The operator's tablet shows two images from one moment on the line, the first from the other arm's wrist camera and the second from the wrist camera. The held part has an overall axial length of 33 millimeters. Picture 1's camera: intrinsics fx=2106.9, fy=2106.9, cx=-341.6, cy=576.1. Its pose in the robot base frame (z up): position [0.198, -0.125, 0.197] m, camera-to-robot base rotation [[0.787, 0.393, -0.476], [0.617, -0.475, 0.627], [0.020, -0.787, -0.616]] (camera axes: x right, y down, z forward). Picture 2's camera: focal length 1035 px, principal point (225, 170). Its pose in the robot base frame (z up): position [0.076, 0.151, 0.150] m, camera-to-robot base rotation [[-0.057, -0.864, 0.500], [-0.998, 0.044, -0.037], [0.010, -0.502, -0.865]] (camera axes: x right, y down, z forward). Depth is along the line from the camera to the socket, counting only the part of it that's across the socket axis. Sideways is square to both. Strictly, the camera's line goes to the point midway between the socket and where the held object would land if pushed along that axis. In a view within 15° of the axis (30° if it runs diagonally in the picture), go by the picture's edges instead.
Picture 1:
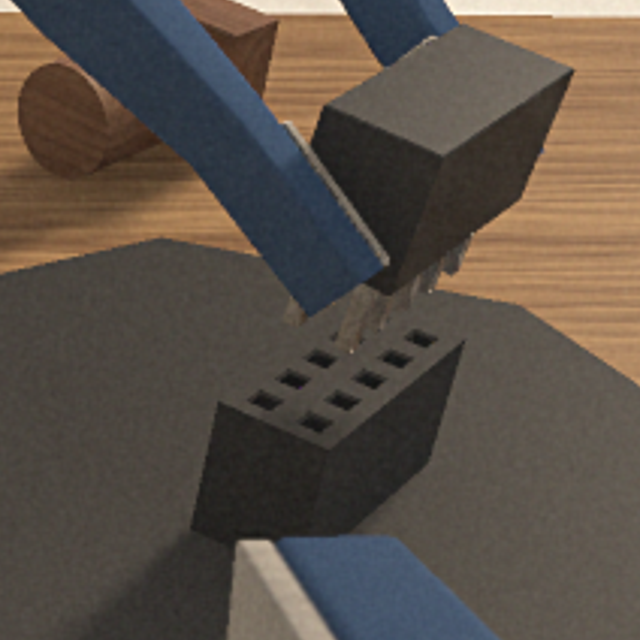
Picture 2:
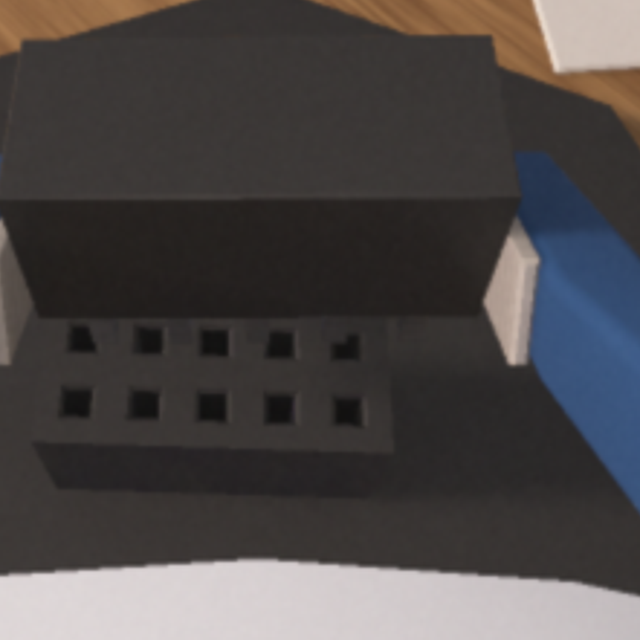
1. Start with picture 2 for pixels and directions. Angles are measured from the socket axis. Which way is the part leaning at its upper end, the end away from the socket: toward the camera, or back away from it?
Back away from it
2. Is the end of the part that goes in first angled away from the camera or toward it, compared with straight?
toward
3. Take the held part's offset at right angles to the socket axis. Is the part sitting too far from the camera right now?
Yes
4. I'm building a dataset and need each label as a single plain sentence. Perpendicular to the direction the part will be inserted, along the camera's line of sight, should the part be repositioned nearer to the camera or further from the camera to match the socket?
It should be repositioned nearer to the camera.
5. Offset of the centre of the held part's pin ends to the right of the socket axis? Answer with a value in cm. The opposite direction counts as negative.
0.44
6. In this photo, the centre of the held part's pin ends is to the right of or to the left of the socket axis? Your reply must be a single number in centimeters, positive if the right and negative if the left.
0.44
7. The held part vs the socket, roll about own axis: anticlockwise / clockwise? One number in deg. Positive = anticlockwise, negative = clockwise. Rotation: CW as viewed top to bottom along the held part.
1
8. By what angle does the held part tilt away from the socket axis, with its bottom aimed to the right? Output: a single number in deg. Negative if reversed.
2
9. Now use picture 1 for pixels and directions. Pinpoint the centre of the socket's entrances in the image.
(345, 368)
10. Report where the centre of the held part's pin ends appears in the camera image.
(372, 295)
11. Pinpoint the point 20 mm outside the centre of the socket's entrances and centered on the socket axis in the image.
(376, 249)
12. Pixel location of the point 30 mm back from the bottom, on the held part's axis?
(446, 103)
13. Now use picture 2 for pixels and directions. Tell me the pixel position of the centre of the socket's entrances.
(214, 373)
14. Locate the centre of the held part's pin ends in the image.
(257, 299)
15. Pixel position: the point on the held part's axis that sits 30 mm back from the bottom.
(255, 129)
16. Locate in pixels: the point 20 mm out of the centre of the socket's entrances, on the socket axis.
(214, 308)
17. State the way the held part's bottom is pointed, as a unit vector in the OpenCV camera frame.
[0.03, 0.58, 0.82]
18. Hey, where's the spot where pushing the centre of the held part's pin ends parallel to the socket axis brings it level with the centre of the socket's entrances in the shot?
(252, 350)
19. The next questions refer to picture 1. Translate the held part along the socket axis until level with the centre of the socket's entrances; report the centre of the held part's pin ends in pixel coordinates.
(348, 388)
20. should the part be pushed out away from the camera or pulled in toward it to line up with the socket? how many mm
pushed out away from the camera, 5.2 mm
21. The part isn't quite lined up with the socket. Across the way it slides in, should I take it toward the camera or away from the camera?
away
